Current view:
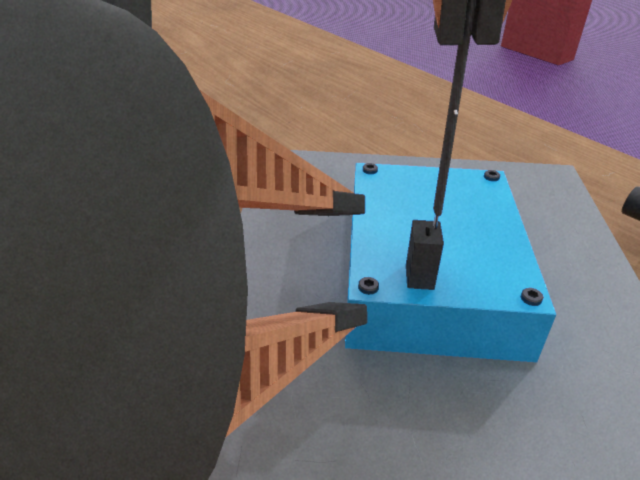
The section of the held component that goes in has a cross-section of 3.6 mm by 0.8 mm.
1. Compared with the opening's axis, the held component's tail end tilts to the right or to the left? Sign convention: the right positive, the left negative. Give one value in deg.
-1
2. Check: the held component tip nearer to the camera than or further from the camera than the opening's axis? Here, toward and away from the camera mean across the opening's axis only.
further
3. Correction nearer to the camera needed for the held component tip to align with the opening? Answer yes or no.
yes
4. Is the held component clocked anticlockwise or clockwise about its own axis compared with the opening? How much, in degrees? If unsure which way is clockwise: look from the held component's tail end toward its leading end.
Hard to tell from this view: probably between 12° clockwise and 18° anticlockwise. I'd look again from closer, or from another side.
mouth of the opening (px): (427, 231)
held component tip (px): (435, 225)
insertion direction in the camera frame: [-0.02, 0.79, 0.61]
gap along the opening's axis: 0.9 mm
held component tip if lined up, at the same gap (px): (428, 229)
